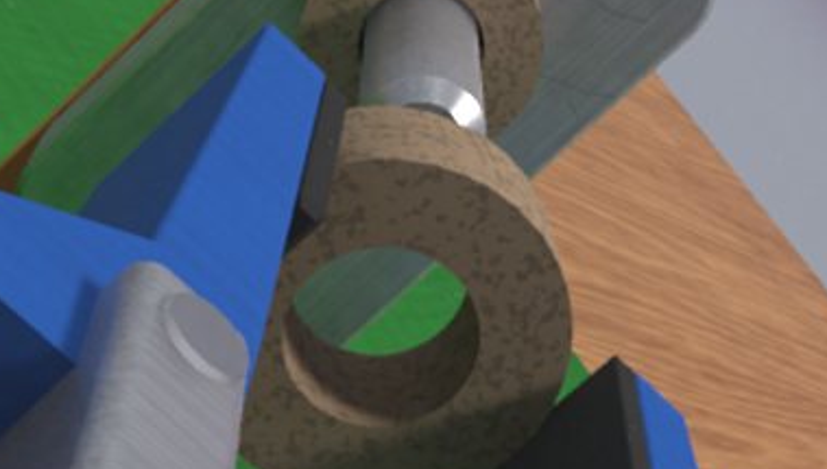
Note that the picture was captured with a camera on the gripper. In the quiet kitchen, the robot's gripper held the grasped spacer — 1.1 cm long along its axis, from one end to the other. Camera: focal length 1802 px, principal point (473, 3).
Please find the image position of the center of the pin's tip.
(420, 144)

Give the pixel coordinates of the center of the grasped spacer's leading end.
(378, 272)

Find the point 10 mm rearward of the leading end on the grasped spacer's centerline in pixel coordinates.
(381, 332)

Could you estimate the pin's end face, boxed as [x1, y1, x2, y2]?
[375, 102, 465, 185]

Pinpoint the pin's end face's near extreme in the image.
(422, 102)

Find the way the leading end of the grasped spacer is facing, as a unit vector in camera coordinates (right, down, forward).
[-0.07, -0.29, 0.95]

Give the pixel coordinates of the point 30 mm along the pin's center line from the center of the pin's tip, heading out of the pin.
(420, 282)

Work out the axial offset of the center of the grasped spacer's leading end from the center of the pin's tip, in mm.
34.6 mm

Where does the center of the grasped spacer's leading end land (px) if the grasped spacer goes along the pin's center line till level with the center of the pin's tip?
(387, 113)

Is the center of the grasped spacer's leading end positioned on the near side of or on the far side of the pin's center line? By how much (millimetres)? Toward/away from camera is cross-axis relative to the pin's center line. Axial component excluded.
near side, 3.0 mm

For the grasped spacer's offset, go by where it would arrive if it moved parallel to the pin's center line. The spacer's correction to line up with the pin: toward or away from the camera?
Away

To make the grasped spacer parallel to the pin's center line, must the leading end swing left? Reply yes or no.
no

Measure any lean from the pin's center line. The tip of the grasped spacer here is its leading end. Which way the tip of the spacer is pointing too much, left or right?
It points too much to the left.
